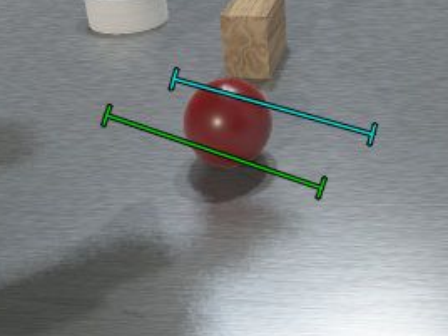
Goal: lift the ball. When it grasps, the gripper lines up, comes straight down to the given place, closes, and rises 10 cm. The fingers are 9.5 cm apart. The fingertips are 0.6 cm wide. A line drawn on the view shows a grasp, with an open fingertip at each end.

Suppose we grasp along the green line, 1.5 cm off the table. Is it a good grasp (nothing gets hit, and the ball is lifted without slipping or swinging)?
No.
